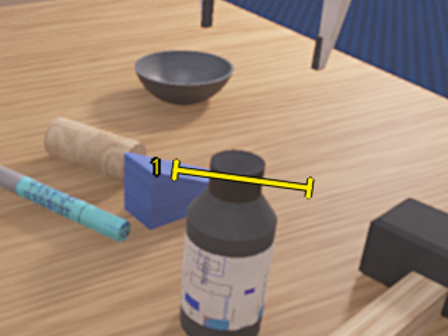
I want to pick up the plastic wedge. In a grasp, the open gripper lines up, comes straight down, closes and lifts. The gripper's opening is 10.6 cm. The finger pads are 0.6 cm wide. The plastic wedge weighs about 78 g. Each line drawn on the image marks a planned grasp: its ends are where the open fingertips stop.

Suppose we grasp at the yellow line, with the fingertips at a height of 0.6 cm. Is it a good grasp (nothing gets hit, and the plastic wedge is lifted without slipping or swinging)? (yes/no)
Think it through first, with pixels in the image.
Open fingertips: [175, 169] and [309, 188]
Way in: clear.
The fingers overlap it by 0.6 cm from their tips.
They only catch its edge, so the first finger pushes it aside.
Answer: no
